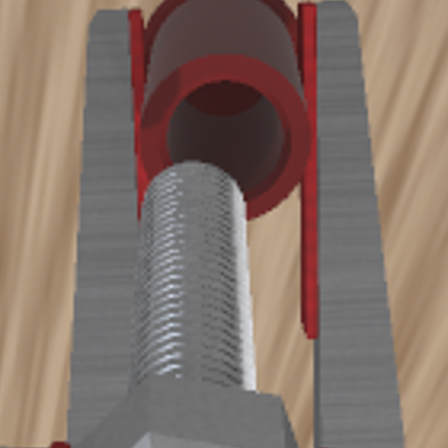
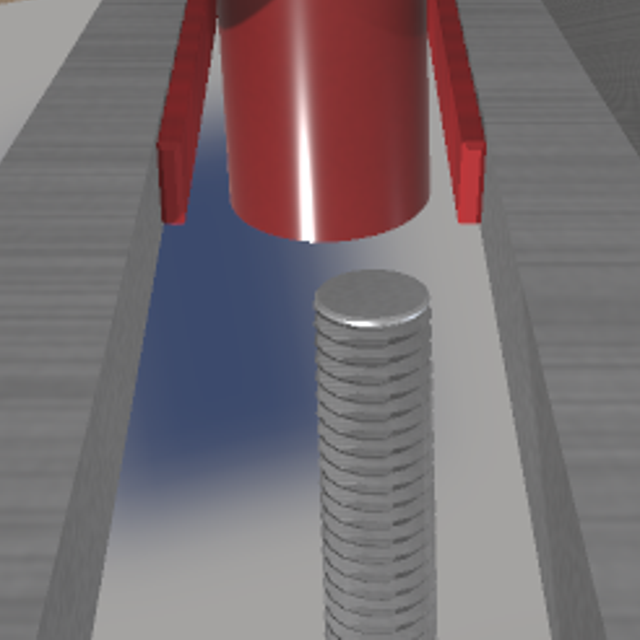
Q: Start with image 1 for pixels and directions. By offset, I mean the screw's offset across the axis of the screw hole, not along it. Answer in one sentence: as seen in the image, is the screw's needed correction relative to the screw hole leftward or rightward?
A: Its needed correction is rightward.

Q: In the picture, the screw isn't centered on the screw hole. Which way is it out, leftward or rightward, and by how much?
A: Leftward, 3.0 mm

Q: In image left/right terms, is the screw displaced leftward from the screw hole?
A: Yes

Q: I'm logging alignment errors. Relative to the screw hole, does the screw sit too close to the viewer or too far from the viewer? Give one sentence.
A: It sits too far from the viewer.

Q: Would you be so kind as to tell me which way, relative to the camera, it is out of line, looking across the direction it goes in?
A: Away from the camera

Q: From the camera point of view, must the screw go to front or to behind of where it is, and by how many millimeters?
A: To front, 4.5 mm

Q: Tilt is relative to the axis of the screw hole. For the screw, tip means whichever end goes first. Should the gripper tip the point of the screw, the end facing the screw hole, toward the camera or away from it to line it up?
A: Away from it

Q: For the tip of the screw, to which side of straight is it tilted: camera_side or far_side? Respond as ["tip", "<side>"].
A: ["tip", "camera_side"]

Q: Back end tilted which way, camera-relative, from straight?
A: Away from the camera.
